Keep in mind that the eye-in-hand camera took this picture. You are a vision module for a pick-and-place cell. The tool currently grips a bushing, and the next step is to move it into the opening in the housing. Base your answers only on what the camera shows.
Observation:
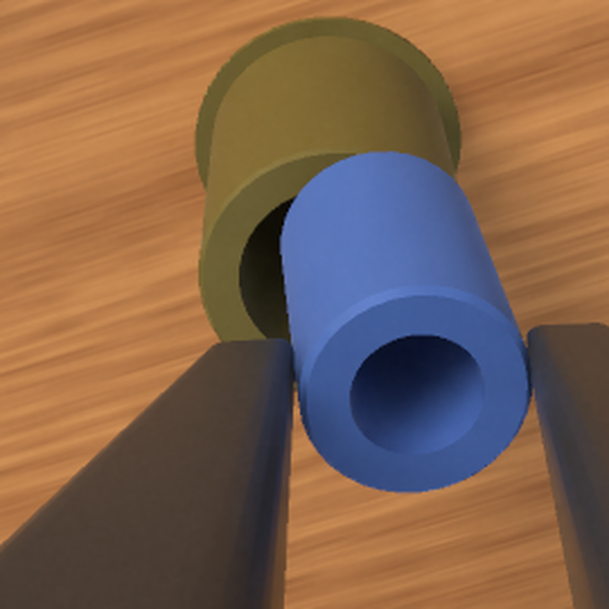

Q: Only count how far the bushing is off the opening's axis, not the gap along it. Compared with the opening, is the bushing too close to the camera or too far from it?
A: Too close
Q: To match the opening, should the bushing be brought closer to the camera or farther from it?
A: Farther
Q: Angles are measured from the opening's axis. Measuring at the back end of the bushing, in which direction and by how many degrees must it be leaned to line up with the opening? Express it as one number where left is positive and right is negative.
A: +4°
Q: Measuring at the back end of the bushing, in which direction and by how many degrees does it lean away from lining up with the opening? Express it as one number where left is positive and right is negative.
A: -4°
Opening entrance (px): (337, 277)
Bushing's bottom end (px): (379, 242)
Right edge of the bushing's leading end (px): (476, 229)
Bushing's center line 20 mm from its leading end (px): (412, 373)
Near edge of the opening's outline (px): (328, 187)
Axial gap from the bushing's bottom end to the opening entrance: 3 mm
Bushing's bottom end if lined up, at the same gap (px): (338, 292)
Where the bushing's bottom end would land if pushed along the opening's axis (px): (377, 227)
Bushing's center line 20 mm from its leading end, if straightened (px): (396, 375)
